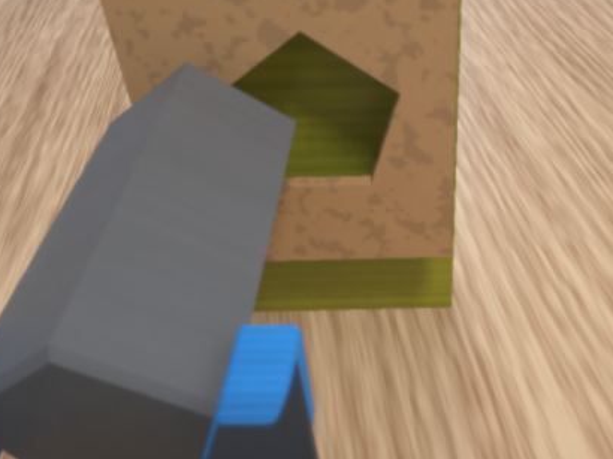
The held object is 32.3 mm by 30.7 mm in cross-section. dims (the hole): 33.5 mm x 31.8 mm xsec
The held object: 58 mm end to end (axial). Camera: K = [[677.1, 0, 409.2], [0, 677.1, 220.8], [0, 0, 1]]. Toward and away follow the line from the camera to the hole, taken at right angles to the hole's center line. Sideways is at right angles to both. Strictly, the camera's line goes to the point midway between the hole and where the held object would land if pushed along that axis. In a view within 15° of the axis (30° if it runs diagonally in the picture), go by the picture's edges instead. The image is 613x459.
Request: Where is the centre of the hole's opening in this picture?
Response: (310, 122)

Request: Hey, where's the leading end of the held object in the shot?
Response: (211, 142)

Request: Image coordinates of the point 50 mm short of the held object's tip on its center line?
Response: (122, 380)

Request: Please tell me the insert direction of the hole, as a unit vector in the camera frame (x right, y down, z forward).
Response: [-0.02, -0.61, 0.79]

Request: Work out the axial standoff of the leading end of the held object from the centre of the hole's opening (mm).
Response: 4.8 mm

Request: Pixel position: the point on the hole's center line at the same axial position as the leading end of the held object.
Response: (307, 136)

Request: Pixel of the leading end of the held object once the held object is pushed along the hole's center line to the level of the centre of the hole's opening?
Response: (216, 129)

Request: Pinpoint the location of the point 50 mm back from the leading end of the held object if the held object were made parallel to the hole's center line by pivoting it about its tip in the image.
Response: (122, 357)

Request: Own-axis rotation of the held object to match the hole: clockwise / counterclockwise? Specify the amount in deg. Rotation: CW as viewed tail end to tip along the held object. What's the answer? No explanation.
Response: 0 deg

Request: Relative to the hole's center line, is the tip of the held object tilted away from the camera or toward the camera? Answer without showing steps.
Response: toward

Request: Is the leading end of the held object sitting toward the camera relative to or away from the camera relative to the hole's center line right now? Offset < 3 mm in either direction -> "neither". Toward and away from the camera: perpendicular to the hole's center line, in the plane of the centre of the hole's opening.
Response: away

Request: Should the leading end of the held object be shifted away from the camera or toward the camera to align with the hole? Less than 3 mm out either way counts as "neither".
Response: toward
